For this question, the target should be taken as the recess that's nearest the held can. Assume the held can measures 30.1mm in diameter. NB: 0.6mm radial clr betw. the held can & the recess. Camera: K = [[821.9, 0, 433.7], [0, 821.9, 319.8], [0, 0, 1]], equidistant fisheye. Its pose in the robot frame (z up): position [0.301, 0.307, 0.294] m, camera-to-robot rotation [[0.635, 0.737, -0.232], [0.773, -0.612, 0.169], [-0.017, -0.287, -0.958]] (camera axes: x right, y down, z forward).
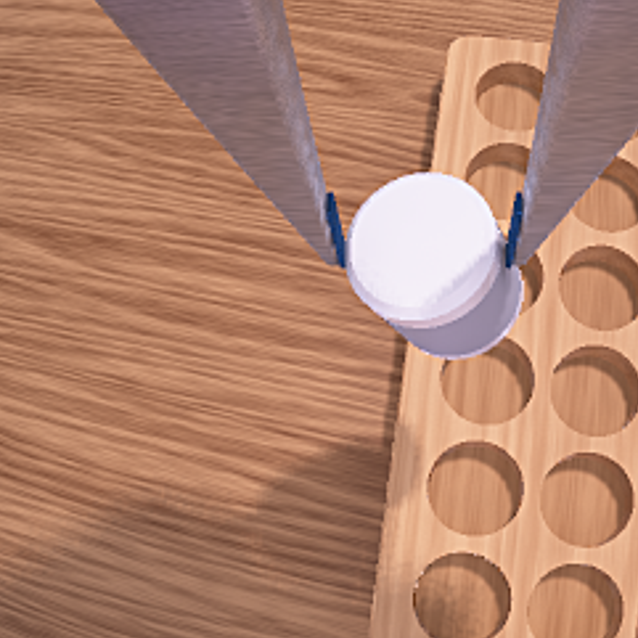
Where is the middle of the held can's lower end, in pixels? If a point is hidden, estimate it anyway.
(459, 296)
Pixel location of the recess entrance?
(487, 378)
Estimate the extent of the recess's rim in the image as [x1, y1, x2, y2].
[440, 333, 534, 425]
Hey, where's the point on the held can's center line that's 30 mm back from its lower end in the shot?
(423, 250)
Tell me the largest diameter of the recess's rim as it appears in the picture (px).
94 px
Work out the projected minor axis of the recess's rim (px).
91 px
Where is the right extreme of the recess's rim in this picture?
(534, 378)
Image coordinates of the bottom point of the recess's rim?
(488, 425)
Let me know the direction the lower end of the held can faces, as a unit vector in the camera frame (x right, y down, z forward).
[0.26, 0.27, 0.93]
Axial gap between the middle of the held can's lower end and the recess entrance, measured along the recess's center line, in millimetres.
Can't tell exactly when looking along the axis: roughly 72 to 100 mm. A side view would settle it.
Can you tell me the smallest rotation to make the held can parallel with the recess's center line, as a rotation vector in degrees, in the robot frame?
[-11, 9, 0]
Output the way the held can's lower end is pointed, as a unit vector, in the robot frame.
[0.15, 0.19, -0.97]
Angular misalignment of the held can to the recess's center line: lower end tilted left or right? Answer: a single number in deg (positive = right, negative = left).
14
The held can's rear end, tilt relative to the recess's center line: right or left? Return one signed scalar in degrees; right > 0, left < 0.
-14
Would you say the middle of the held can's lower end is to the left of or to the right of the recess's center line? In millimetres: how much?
Left, 10.6 mm
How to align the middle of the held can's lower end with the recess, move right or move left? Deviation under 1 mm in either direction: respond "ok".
Right
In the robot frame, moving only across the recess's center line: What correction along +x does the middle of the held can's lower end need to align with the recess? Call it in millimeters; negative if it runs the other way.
6.2
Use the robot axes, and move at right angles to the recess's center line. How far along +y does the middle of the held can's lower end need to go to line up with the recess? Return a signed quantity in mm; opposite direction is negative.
8.6
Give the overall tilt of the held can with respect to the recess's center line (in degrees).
14°
